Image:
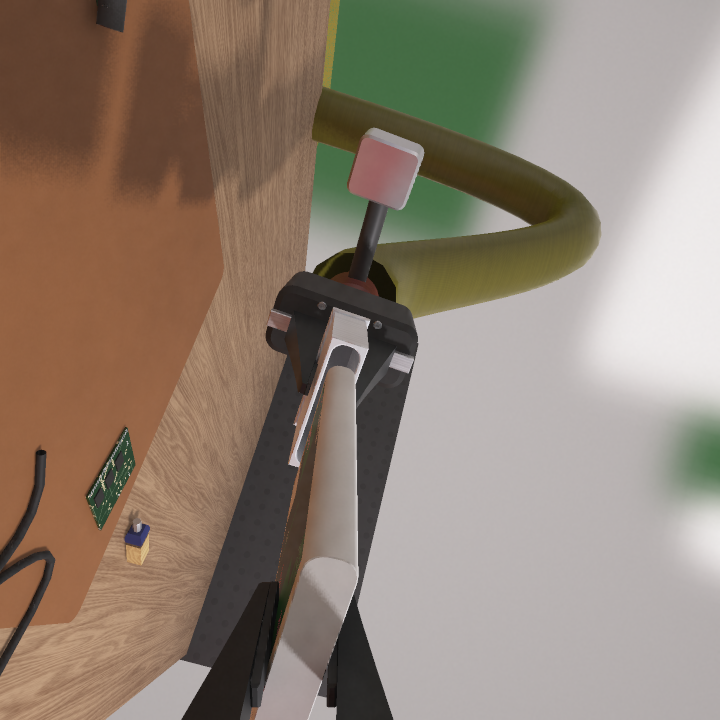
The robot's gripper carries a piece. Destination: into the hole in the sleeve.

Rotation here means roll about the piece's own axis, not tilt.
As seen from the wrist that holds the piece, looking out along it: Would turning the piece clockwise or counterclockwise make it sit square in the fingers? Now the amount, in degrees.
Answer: 15° counterclockwise
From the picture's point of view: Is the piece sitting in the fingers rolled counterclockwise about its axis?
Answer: no
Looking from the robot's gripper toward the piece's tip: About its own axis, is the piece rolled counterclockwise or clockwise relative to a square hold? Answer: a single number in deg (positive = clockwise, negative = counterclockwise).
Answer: 15
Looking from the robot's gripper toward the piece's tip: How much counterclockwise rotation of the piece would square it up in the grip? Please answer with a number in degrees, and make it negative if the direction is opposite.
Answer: 15
